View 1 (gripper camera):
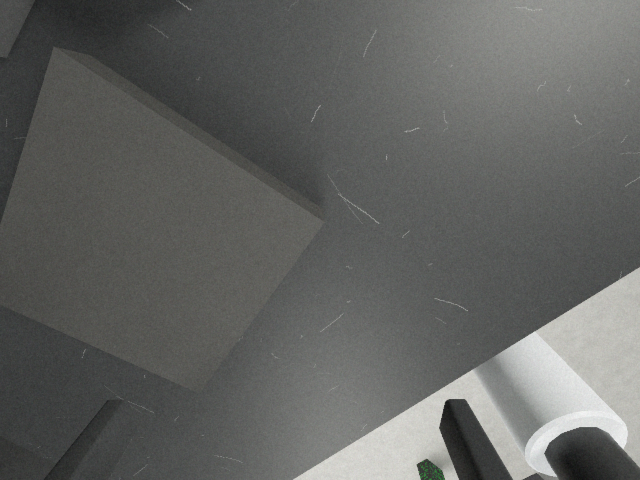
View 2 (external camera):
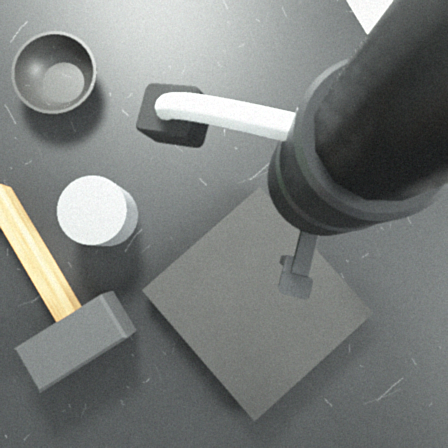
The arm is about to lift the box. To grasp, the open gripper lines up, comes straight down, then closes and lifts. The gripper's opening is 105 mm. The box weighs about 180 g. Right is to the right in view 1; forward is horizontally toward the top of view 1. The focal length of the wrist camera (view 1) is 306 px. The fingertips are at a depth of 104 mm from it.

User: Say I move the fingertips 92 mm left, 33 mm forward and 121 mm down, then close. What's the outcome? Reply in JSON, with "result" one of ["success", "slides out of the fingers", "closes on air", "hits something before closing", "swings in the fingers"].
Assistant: {"result": "hits something before closing"}
